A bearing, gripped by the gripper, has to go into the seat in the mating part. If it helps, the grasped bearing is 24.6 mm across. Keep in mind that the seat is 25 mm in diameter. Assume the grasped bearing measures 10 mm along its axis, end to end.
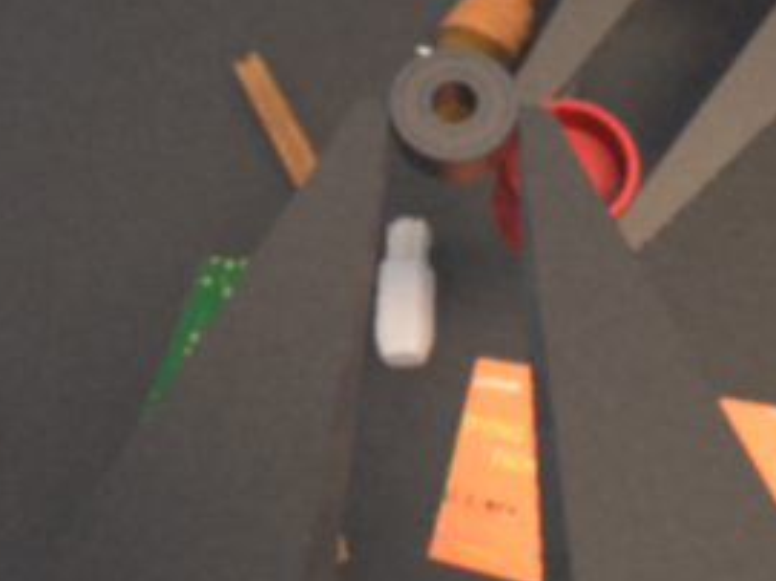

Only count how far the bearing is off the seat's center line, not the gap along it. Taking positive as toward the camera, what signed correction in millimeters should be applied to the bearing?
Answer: +2.1 mm
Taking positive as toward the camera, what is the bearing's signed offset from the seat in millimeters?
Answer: -2.1 mm
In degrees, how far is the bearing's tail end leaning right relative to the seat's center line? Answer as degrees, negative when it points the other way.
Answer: -1
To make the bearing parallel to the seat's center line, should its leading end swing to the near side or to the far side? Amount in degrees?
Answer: 1° to the far side
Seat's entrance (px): (567, 162)
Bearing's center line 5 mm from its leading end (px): (453, 113)
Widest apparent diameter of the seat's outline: 125 px
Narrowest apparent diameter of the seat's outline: 112 px
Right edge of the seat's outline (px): (629, 173)
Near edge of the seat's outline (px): (559, 219)
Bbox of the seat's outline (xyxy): [505, 106, 629, 221]
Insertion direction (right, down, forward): [-0.02, 0.43, 0.90]
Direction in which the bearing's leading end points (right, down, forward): [-0.01, 0.45, 0.90]
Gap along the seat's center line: 3.2 mm
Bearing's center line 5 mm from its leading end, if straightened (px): (454, 113)
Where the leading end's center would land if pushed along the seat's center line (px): (453, 131)
